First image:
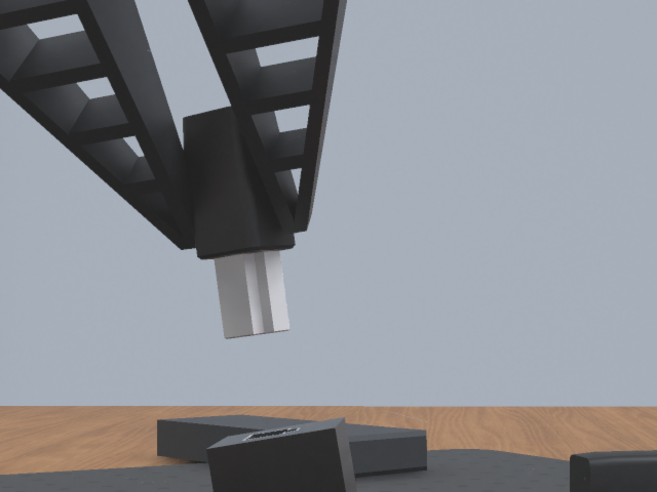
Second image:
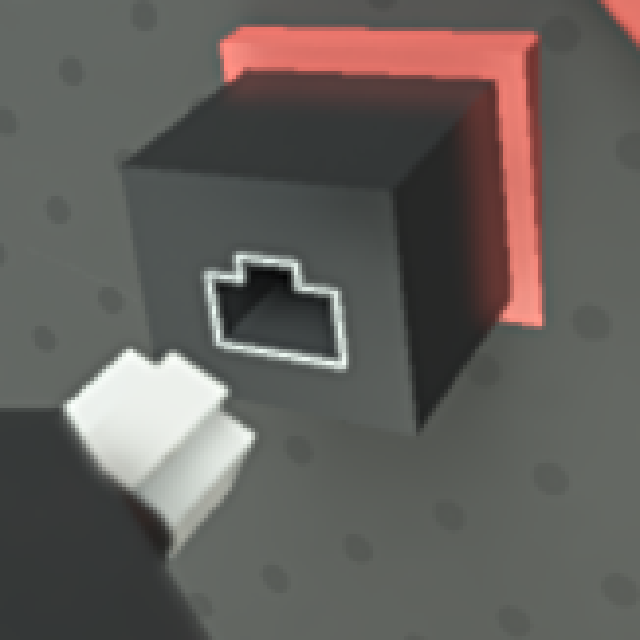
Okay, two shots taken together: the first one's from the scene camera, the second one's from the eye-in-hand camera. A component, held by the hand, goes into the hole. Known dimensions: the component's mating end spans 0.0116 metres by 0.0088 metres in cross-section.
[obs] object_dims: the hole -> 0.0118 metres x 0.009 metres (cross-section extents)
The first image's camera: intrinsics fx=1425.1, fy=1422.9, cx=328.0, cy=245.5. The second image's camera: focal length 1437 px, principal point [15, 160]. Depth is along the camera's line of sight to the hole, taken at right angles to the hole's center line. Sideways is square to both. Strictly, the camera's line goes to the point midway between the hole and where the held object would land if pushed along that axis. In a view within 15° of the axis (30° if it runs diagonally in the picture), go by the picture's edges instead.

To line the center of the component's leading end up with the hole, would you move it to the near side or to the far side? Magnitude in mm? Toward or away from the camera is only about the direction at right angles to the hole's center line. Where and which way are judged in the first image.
1.4 mm to the far side
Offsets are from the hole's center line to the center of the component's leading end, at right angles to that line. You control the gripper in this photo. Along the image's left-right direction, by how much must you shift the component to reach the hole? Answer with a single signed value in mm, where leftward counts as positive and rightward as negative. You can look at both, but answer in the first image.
+1.3 mm
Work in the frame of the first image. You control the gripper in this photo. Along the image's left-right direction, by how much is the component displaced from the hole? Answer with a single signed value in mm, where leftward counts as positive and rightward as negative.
-1.3 mm
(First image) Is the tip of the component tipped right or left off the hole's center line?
left
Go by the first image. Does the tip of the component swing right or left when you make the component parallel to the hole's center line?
right
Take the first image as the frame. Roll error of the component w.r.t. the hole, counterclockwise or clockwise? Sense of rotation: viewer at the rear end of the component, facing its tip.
clockwise
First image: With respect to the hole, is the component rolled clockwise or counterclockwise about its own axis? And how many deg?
28° clockwise
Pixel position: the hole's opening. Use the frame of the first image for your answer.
[267, 434]
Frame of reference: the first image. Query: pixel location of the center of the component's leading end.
[257, 334]
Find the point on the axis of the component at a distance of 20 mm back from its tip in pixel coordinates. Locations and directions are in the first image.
[243, 227]
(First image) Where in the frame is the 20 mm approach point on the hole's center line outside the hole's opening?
[249, 326]
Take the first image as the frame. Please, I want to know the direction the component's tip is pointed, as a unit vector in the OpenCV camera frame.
[0.13, 0.99, -0.05]
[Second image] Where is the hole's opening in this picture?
[275, 318]
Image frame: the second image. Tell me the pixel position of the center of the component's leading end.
[180, 418]
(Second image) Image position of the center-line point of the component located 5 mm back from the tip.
[147, 452]
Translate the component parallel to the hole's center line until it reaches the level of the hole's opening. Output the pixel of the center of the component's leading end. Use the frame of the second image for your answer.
[285, 306]
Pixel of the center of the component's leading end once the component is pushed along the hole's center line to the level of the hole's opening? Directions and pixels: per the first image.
[274, 433]
